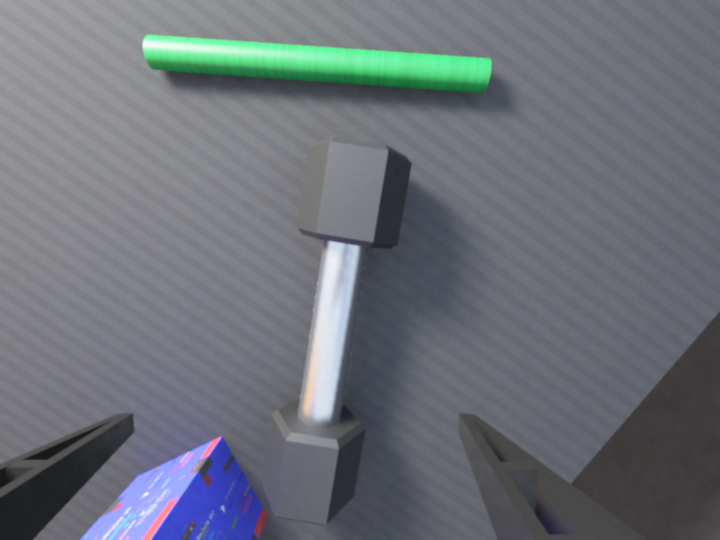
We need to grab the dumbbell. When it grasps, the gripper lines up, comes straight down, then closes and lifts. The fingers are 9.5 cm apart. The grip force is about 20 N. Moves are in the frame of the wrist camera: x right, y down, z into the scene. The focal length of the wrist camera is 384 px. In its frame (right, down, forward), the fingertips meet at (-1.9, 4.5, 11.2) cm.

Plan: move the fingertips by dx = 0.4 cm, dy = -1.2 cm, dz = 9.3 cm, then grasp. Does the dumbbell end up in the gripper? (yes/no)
no

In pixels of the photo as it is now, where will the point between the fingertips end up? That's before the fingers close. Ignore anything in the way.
(332, 331)

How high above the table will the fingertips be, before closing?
3.0 cm

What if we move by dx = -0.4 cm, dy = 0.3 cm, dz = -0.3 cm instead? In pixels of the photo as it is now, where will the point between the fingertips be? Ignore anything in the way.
(280, 436)

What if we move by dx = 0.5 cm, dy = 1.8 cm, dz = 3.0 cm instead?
(321, 437)

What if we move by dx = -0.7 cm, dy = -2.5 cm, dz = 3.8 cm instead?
(293, 319)

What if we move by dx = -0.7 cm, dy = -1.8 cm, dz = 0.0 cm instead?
(270, 360)

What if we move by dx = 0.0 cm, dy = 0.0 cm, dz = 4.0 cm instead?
(311, 382)

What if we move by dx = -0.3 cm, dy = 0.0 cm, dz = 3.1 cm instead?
(300, 389)

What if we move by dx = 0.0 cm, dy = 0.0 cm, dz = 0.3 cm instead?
(296, 418)
